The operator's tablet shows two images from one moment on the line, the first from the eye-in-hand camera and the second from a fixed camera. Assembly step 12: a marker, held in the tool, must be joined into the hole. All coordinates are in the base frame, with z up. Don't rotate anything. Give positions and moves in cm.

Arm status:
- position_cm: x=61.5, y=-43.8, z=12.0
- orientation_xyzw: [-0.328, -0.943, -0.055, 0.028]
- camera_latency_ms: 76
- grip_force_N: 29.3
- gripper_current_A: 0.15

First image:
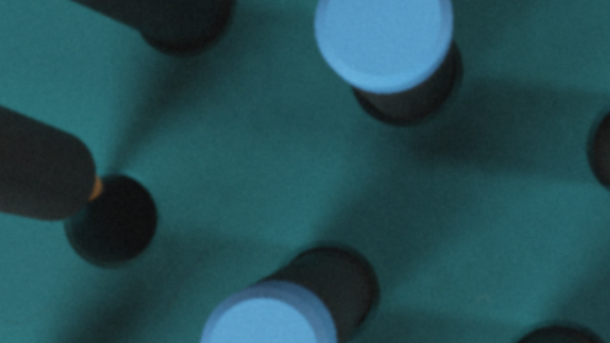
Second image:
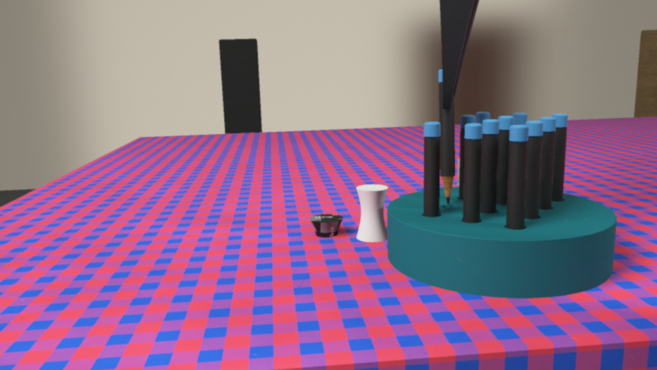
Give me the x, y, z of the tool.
x=61.5, y=-43.8, z=12.0
